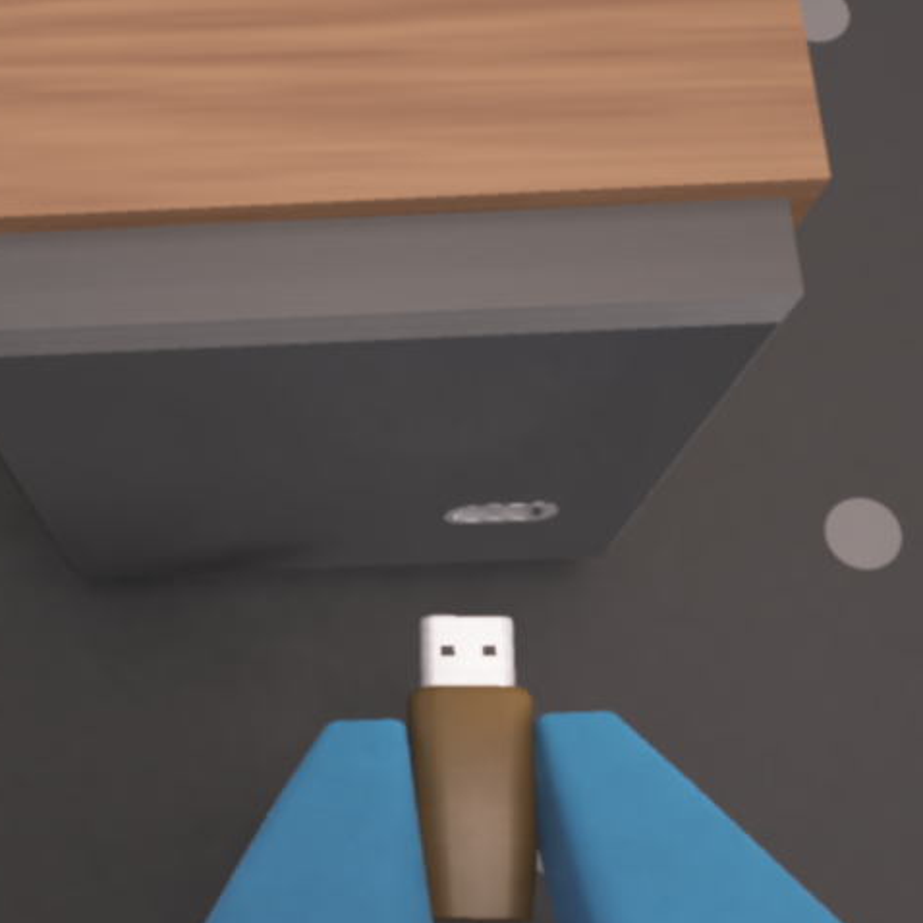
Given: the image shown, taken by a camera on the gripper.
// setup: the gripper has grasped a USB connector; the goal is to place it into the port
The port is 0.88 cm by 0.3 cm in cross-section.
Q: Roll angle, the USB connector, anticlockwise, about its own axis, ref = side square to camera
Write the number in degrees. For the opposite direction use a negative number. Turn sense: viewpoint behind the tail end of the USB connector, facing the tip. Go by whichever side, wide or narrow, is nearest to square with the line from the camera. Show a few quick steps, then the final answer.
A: Across its tip, its midline runs from (420, 618) to (511, 619)
Square to the camera, that would run from (419, 620) to (511, 617)
So it's rolled about 7° clockwise
So: -7

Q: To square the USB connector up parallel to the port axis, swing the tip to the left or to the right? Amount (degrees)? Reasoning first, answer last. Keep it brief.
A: Tip at (465, 618)
20 mm back along its center line: (472, 843)
If it were straight, that would be at (482, 844)
The difference has a component of 9.9 px to the left
At about 11.82 px/mm, that's 9.9 / 11.82 = 0.8 mm
Its tail end leans asin(0.8 / 20) = 2° that way, so its tip points to the right
So: Left, 2°

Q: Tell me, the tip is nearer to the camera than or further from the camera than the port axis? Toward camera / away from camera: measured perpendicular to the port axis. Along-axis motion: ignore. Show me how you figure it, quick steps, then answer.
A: Tip at (465, 618), port at (500, 513)
Gap along the axis ≈ 10.7 mm
Pushed straight in, it lands at (456, 506)
Its miss has a component of 10.5 px nearer to the camera
Scale that way ≈ 3.44 px/mm
Offset = 10.5 / 3.44 = 3.1 mm
So: Nearer

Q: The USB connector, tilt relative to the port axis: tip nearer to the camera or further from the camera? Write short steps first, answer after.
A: If it were straight, the USB connector would be seen about 76° from end-on
It's seen about 74° from end-on
Its tail end leans 76 - 74 = 2° nearer to the camera, so its tip points further from the camera
So: Further
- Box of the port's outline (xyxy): [454, 506, 547, 519]
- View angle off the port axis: 71°
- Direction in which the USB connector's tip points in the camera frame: [0.02, -0.95, 0.31]
